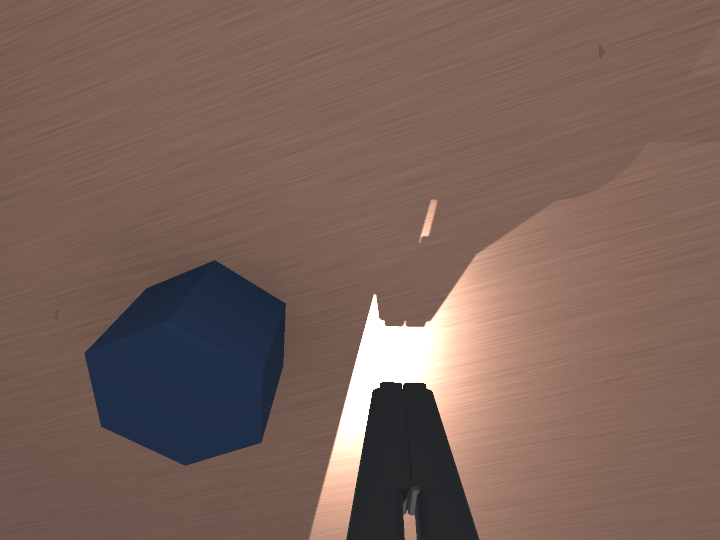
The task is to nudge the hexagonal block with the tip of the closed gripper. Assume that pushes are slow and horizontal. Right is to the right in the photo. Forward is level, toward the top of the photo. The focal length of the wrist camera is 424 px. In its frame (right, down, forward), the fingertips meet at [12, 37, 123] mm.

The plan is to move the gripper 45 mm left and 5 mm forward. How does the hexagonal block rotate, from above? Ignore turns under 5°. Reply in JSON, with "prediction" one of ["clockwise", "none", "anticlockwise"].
{"prediction": "none"}
